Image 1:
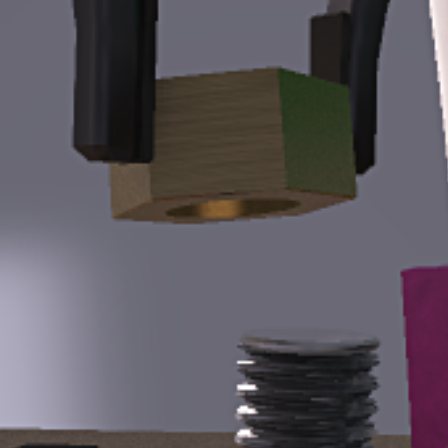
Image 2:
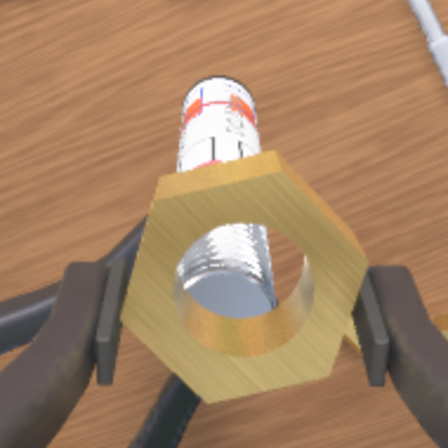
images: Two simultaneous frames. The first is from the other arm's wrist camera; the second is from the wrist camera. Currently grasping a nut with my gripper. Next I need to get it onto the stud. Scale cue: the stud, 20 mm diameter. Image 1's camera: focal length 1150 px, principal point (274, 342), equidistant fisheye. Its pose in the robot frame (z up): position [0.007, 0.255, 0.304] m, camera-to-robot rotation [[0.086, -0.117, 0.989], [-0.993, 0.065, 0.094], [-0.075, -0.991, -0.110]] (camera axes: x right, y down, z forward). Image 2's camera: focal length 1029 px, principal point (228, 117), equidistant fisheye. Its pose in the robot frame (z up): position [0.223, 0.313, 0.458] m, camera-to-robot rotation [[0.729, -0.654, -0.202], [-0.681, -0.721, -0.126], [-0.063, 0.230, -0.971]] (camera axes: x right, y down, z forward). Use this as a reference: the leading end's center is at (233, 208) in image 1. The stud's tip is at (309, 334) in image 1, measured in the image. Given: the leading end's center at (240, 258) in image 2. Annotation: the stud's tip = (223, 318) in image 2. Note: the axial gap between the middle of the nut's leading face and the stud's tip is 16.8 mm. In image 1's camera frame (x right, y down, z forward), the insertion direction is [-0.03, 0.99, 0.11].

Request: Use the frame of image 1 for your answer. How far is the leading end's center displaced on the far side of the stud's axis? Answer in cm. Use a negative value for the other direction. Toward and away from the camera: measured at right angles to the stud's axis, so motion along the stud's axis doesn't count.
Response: 1.7
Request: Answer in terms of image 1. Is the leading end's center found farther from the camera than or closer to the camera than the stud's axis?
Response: farther
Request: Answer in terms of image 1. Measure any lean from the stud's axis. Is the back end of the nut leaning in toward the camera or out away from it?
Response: away
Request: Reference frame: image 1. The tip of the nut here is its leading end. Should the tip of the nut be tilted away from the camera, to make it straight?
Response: Yes
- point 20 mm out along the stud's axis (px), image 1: (313, 186)
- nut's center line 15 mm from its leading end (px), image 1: (226, 110)
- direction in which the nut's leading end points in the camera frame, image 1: [0.07, 1.00, 0.00]
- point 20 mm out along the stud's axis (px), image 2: (224, 375)
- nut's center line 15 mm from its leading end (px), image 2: (243, 287)
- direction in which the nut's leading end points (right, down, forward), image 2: [-0.02, -0.15, 0.99]
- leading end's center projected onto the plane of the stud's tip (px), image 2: (238, 218)
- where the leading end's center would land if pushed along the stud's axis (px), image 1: (230, 321)
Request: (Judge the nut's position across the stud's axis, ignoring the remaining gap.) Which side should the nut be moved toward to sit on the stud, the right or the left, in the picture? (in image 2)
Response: left
